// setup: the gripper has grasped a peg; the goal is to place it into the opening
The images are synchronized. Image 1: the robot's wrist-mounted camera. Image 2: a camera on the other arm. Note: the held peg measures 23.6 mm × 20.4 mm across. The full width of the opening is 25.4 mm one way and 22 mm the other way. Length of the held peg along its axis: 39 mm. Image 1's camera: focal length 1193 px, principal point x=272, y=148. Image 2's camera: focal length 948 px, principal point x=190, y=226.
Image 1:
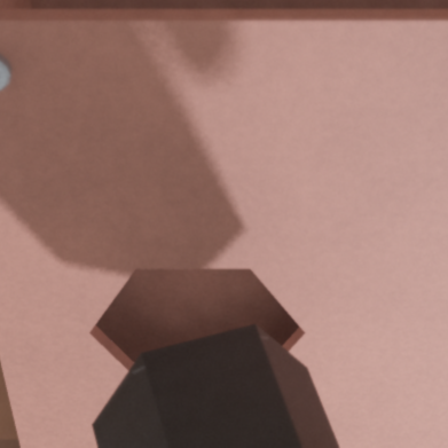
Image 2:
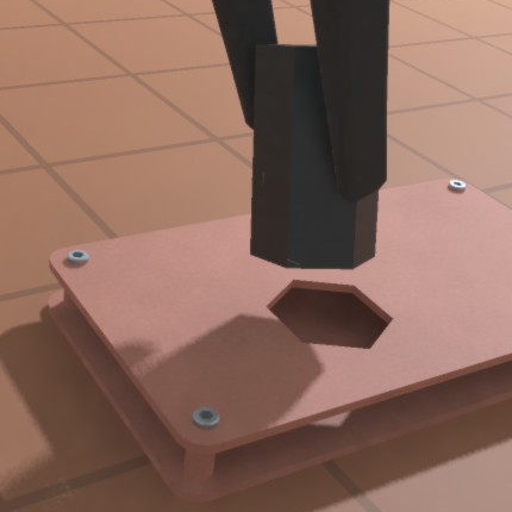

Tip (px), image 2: x=312, y=255
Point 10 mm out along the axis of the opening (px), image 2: x=338, y=269
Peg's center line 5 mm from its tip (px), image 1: x=214, y=435
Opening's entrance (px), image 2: x=329, y=312

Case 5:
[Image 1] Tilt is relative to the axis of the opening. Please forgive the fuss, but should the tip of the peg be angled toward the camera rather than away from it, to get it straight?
No

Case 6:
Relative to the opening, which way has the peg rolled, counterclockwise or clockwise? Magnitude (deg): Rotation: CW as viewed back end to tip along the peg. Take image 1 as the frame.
0°

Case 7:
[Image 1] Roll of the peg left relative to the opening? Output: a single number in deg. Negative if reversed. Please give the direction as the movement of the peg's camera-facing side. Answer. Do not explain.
0
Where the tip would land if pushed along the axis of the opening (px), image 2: x=301, y=314
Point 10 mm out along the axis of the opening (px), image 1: x=193, y=402
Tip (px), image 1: x=201, y=395
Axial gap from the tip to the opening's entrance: 14 mm
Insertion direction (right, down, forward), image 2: [-0.10, 0.87, 0.49]
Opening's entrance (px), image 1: x=197, y=333

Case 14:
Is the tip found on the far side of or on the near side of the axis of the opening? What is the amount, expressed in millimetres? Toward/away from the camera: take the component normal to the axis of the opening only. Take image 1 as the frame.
Near side, 6 mm

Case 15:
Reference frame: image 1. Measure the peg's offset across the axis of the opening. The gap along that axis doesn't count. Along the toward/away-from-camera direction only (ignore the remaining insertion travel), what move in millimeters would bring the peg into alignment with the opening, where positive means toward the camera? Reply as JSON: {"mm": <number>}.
{"mm": -6}

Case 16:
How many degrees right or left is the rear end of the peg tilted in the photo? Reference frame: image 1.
18° right.

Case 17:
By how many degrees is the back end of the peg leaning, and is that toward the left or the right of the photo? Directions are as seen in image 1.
18°, toward the right.
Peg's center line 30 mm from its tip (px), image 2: x=319, y=95

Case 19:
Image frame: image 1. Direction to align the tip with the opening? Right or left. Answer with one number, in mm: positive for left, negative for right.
1
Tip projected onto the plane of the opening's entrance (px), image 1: x=207, y=298
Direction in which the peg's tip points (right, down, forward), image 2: [-0.02, 0.98, 0.20]

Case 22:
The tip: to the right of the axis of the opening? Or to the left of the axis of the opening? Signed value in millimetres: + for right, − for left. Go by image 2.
-5

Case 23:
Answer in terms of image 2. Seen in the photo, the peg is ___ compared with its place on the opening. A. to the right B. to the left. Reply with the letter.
B
